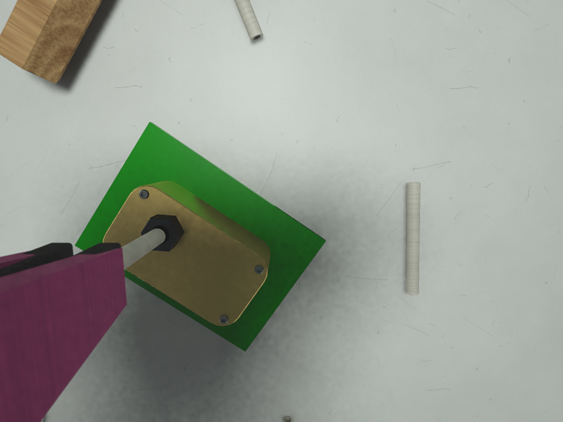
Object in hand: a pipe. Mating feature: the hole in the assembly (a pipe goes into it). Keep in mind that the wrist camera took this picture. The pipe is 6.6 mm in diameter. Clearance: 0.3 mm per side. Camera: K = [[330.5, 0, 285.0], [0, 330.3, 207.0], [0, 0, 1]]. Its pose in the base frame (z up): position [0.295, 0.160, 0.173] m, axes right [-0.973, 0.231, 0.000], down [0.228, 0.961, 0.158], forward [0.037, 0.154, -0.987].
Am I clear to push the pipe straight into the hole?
Yes. It's lined up and straight, so slide it straight in.
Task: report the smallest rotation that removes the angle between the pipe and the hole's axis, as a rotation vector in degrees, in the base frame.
[0, 0, 0]
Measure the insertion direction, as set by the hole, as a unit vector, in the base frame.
[0.00, 0.00, -1.00]
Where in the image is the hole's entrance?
[159, 234]
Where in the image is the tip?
[157, 236]
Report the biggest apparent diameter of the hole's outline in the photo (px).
17
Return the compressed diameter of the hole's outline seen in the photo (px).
16
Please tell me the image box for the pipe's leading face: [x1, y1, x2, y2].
[149, 228, 165, 243]
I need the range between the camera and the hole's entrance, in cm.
15.0 cm
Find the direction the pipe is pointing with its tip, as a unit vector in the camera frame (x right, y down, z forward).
[0.00, -0.16, 0.99]
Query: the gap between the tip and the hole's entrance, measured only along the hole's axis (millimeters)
2.2
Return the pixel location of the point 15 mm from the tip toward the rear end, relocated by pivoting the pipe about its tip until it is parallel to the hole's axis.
[142, 246]
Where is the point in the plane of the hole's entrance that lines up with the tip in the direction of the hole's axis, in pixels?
[159, 235]
